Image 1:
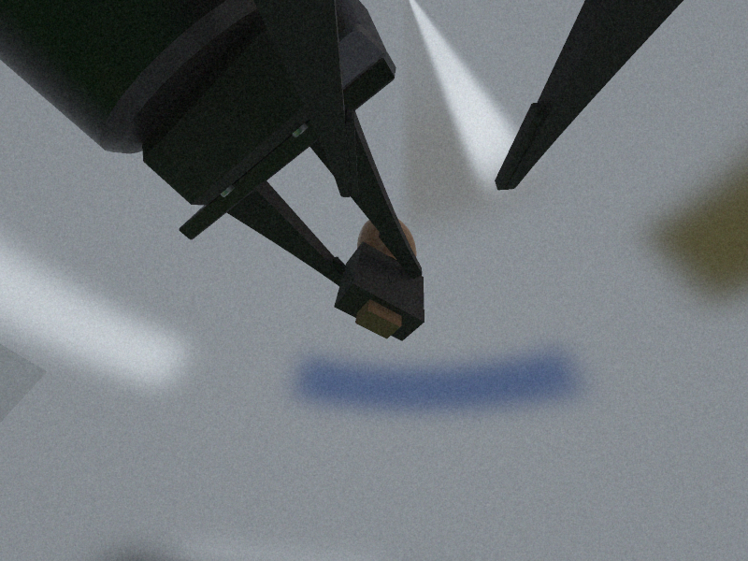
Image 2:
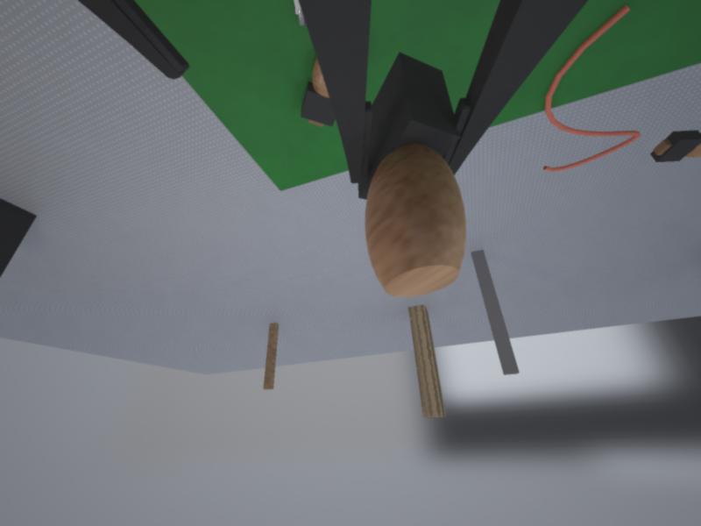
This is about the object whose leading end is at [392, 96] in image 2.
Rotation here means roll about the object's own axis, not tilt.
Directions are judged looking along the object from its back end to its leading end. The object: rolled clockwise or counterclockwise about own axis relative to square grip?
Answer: Clockwise
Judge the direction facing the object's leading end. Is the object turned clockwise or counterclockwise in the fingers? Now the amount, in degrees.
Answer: Counterclockwise, 22°
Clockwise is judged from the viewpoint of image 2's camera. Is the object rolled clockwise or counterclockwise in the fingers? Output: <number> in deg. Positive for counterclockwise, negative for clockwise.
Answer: -22
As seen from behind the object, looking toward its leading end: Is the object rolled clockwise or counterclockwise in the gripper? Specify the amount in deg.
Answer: Clockwise, 22°
